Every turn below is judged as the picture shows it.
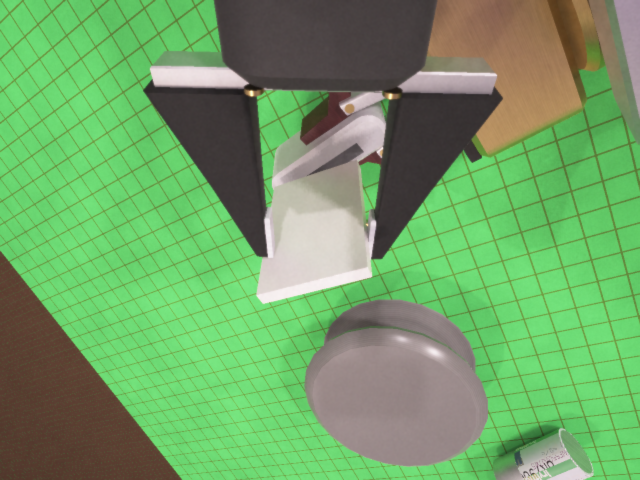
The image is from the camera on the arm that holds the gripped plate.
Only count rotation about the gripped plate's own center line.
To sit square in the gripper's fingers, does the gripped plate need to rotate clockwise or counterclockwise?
clockwise
